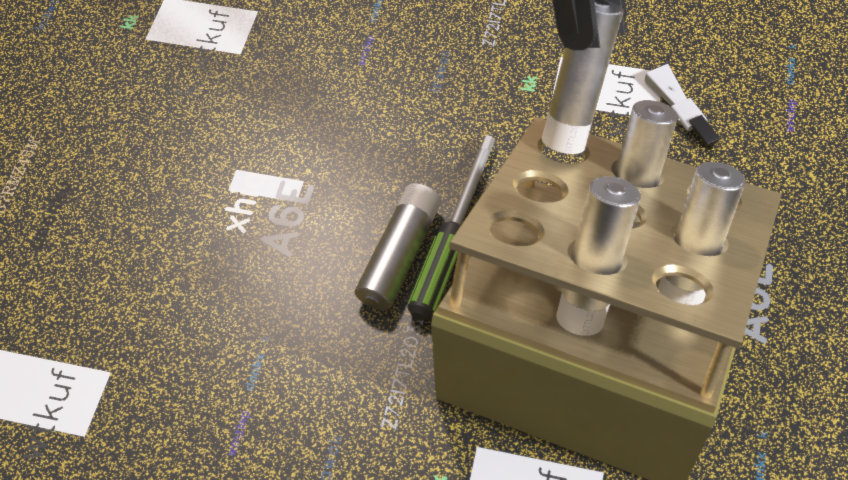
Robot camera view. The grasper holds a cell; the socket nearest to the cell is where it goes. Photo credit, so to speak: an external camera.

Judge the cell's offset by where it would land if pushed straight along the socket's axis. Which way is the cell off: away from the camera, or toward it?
toward
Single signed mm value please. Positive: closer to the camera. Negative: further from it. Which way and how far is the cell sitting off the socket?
1.7
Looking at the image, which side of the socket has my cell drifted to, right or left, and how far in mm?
Left, 0.8 mm
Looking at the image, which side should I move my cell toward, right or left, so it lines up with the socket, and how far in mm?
Right, 0.8 mm
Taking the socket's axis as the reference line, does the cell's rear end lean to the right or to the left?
Right
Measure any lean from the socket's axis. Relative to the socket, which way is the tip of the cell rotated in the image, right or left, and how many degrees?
Left, 2 degrees
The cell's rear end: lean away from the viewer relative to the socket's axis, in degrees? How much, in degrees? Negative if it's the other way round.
+6
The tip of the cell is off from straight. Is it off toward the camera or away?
toward
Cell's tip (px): (563,143)
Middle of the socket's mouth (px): (563,149)
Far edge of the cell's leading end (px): (565,134)
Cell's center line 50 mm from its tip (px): (589,46)
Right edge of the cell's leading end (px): (584,149)
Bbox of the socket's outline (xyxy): [541, 136, 585, 161]
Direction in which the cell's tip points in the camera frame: [-0.18, 0.84, 0.52]
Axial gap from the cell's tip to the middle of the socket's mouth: 0.0038 m
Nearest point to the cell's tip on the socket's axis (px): (565,142)
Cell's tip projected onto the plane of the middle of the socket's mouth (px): (561,150)
